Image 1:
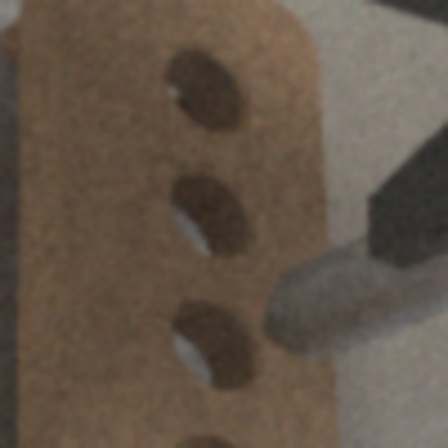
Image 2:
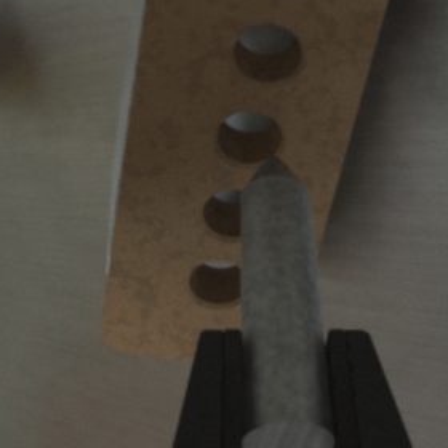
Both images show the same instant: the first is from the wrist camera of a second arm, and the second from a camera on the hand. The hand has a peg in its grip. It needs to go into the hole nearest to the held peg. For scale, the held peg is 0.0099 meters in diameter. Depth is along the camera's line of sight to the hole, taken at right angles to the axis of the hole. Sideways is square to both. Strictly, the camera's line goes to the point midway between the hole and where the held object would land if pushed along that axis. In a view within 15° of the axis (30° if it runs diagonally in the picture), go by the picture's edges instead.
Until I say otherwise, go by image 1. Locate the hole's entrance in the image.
(217, 341)
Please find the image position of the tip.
(270, 330)
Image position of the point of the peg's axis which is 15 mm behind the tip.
(371, 287)
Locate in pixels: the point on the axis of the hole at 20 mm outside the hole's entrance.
(341, 250)
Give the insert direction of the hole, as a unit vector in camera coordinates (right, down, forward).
[-0.56, 0.42, 0.71]
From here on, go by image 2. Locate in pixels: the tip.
(273, 161)
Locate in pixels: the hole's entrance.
(249, 140)
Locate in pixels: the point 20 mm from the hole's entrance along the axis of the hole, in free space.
(246, 253)
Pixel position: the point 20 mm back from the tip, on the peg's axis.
(280, 301)
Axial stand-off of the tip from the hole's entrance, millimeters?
4 mm
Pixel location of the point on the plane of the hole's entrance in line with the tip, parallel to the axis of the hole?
(273, 141)
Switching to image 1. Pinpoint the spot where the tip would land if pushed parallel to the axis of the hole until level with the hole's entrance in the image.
(246, 348)
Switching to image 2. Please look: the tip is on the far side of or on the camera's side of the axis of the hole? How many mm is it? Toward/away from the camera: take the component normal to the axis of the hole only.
0 mm
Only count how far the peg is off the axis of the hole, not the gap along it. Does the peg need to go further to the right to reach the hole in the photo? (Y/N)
N
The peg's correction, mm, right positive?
-4 mm
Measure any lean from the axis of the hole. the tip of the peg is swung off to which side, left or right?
left
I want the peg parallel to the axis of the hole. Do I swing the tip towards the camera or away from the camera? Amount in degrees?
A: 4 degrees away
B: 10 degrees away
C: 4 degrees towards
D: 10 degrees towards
B
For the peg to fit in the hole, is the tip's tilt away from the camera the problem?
No
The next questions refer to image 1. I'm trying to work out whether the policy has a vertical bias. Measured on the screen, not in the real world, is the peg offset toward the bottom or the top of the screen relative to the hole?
Bottom
